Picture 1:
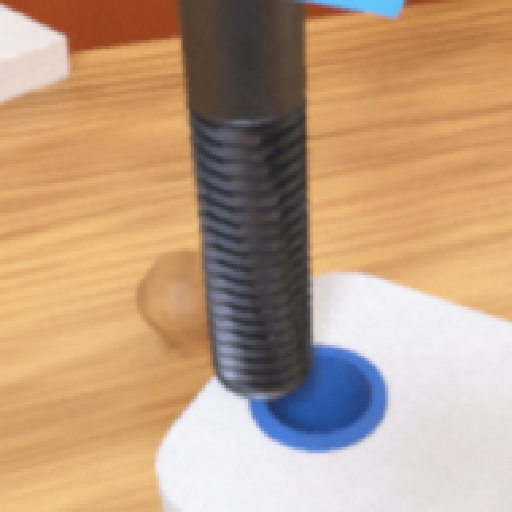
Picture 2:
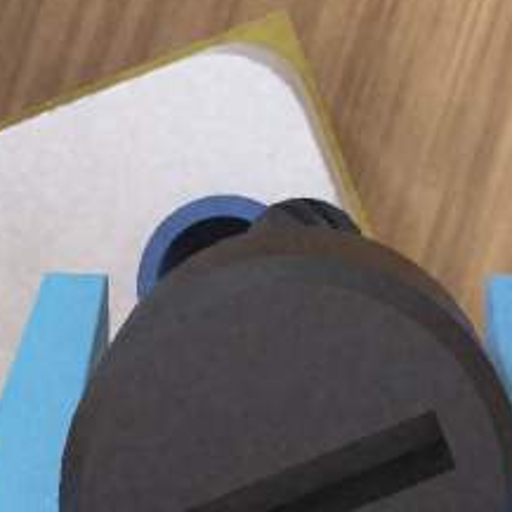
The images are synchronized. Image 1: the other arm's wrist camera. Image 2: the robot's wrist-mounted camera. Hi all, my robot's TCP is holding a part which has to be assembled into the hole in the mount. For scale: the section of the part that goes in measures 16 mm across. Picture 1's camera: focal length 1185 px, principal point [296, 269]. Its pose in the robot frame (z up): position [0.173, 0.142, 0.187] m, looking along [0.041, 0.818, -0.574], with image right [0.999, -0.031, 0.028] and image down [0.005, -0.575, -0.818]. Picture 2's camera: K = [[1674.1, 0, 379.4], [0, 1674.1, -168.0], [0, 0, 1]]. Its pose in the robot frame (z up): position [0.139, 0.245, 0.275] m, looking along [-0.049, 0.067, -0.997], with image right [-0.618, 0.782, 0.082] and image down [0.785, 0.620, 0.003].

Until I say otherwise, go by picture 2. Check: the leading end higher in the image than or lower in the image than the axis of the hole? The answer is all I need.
higher

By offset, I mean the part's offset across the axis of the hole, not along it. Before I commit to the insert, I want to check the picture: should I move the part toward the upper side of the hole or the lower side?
Move it toward the lower side in the picture.
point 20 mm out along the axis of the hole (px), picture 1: [315, 294]
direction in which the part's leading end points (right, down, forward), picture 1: [0.02, 0.76, 0.65]
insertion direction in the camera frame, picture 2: [-0.04, 0.10, 0.99]
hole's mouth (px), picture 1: [318, 393]
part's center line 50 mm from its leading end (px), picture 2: [300, 342]
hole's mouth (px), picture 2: [223, 283]

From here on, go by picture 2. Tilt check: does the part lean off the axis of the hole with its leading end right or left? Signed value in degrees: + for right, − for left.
0.2

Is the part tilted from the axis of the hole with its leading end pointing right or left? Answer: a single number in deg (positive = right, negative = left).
0.2
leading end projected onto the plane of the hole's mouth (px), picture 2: [303, 260]
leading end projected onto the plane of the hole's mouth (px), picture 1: [263, 366]
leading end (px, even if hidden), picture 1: [263, 366]
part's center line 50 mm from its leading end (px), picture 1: [246, 90]
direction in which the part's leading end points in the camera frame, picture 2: [-0.04, 0.10, 0.99]
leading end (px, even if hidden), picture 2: [303, 260]
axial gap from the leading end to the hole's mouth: 0.2 mm
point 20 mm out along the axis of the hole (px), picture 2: [214, 314]
